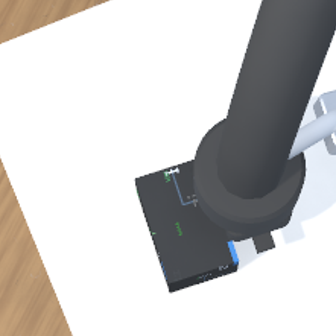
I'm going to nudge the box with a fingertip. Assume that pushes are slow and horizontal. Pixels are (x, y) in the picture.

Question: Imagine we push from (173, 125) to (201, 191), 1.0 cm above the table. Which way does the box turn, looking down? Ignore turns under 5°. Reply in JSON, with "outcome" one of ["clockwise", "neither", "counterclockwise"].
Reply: {"outcome": "clockwise"}
